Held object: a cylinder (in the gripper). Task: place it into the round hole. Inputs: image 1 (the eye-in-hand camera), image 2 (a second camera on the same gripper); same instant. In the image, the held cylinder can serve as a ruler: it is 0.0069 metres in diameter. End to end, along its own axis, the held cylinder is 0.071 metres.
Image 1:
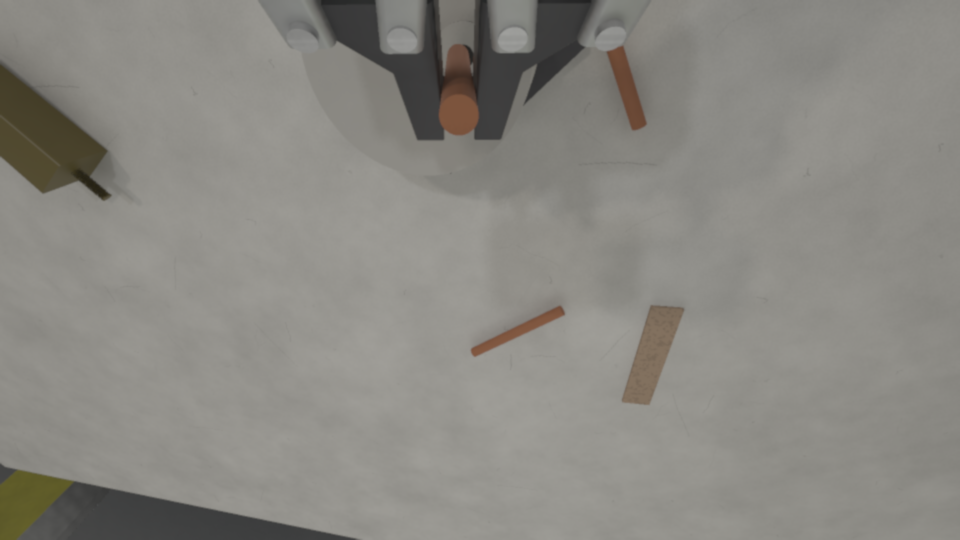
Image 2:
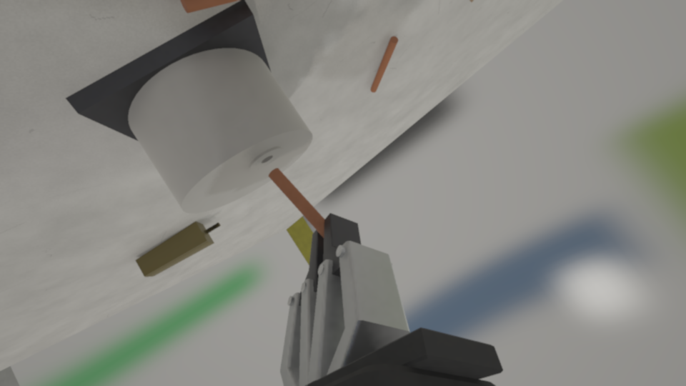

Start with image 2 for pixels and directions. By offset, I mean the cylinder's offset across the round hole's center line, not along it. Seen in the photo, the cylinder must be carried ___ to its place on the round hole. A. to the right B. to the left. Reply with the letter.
A
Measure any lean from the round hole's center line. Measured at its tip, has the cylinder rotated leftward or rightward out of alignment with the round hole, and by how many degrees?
Leftward, 8°
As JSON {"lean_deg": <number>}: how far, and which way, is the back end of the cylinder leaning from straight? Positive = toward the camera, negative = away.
{"lean_deg": 10}
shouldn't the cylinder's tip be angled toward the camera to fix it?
yes
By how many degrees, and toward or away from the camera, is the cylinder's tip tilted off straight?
10 degrees, away from the camera.
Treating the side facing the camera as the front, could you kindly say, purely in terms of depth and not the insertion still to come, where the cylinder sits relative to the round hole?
In front of it
